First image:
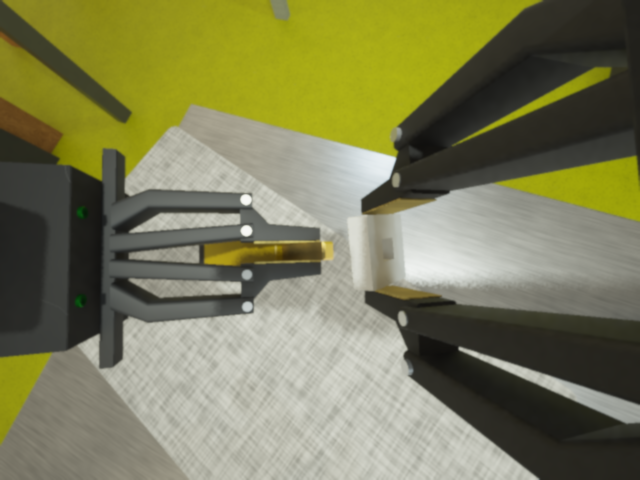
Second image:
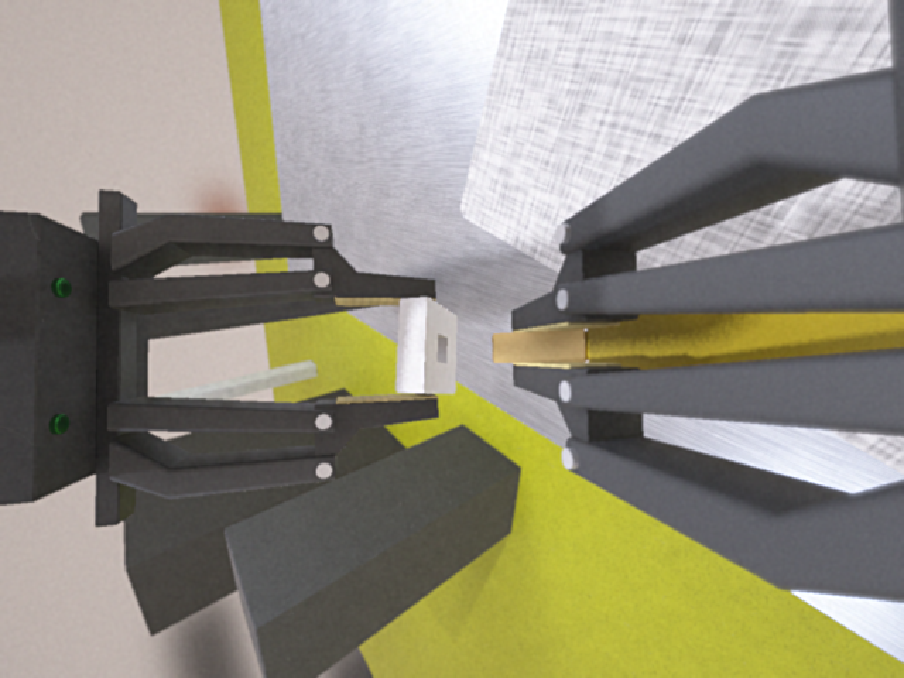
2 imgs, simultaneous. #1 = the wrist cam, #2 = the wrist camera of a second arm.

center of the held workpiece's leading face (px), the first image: (369, 249)
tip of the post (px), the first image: (329, 250)
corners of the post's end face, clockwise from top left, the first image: (325, 243), (333, 243), (333, 257), (325, 257)
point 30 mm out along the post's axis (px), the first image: (385, 248)
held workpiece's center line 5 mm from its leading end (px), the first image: (378, 249)
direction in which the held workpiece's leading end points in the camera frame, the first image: [-0.74, 0.05, 0.67]
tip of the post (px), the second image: (495, 348)
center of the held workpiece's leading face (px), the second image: (442, 349)
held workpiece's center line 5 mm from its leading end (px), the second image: (429, 349)
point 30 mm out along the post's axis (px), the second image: (417, 350)
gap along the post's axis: 21.0 mm
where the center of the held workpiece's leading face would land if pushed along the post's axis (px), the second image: (498, 347)
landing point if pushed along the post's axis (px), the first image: (332, 251)
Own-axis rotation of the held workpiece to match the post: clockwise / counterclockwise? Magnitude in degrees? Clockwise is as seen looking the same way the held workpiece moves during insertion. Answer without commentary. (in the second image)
clockwise, 6°
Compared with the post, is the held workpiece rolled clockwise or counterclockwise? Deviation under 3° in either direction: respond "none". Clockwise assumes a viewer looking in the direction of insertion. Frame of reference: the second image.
counterclockwise
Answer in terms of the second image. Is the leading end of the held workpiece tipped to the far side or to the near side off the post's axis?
far side
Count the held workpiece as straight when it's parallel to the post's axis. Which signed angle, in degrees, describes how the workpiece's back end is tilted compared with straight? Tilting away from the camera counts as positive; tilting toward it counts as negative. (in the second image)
-6°
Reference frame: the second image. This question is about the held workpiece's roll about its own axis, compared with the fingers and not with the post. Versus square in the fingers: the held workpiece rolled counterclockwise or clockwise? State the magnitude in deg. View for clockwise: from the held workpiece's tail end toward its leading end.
counterclockwise, 6°
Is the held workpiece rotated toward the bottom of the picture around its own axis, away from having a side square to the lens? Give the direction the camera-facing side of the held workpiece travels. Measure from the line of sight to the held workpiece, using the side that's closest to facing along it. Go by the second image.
no
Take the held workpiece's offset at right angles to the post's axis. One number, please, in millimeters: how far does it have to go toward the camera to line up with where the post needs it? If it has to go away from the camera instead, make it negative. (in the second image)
+2.5 mm
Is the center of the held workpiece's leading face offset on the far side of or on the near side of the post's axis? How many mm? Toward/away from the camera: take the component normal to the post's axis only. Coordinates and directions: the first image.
far side, 2.5 mm
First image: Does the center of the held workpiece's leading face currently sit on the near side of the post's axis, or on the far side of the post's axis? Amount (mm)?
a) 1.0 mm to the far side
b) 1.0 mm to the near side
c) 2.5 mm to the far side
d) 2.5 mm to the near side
c
